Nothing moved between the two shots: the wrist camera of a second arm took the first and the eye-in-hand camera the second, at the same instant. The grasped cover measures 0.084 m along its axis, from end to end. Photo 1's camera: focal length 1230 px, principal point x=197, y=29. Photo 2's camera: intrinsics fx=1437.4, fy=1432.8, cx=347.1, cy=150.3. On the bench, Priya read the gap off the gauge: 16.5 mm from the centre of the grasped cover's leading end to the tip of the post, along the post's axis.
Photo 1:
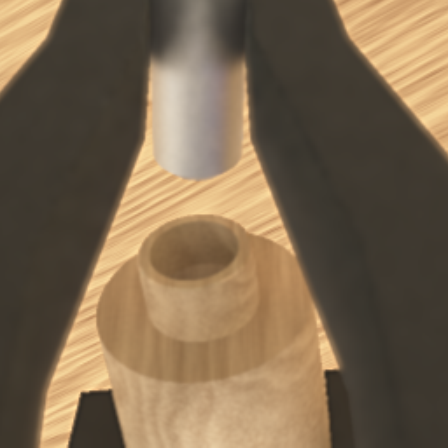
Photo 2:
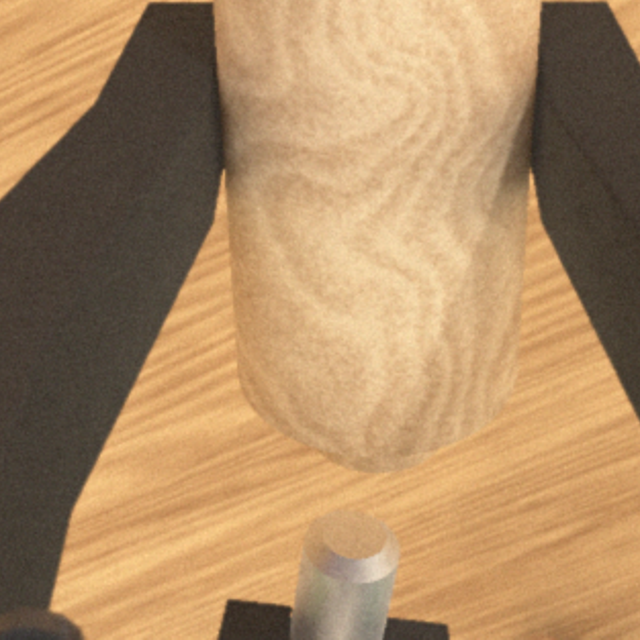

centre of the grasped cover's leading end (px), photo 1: x=194, y=249
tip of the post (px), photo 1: x=197, y=162
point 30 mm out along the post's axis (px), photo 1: x=197, y=327
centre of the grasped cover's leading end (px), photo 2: x=377, y=425
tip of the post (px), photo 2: x=354, y=534
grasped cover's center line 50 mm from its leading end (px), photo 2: x=376, y=46
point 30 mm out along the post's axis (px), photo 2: x=389, y=343
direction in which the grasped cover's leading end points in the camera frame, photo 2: [0.01, 0.86, 0.51]
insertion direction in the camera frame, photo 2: [-0.13, 0.85, 0.51]
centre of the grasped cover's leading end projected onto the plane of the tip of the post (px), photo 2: x=358, y=526
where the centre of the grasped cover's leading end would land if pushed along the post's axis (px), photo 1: x=193, y=156
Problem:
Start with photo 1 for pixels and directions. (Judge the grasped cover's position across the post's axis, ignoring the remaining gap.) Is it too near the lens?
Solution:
No
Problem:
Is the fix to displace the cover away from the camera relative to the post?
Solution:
No
